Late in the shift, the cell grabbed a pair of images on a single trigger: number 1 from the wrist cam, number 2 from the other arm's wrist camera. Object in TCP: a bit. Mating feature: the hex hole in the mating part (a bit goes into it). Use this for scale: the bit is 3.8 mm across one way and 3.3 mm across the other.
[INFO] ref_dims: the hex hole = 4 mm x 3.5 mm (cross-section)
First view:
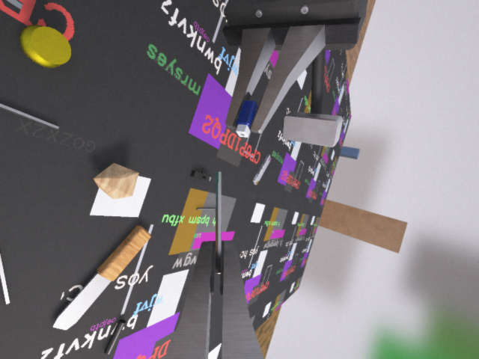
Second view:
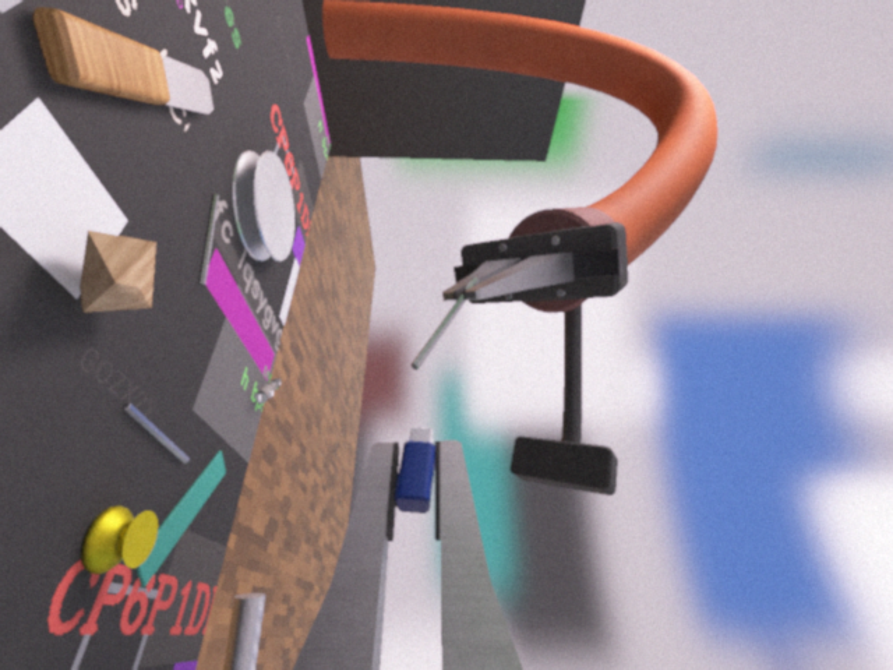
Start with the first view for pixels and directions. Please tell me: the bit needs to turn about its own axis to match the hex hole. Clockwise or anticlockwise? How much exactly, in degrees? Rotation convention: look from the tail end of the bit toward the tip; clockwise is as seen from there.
Hard to tell from this view: somewhere between 12.0° anticlockwise and 50.0° anticlockwise. I'd look again from closer, or from another side.

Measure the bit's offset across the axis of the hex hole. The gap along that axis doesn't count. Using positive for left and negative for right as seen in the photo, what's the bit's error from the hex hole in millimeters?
+7 mm

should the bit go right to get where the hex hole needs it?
yes

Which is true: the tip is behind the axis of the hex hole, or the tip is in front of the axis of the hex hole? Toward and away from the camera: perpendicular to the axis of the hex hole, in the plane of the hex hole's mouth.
Behind

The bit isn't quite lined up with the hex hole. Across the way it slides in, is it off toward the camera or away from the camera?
away

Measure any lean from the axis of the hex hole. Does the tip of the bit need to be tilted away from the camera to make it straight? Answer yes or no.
no

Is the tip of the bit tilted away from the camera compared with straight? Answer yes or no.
yes

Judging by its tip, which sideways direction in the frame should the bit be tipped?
Right

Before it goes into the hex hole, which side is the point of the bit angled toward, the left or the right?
It's angled toward the left.
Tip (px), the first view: (218, 172)
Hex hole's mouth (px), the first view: (241, 134)
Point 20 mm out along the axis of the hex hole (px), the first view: (233, 161)
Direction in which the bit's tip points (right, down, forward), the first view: [-0.03, -0.92, 0.39]
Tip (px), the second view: (414, 367)
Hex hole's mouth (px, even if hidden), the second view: (422, 433)
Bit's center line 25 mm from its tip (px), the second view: (443, 326)
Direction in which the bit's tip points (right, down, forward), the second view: [-0.43, 0.63, -0.65]
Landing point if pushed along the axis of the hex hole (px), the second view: (402, 435)
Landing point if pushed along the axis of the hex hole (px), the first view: (232, 132)
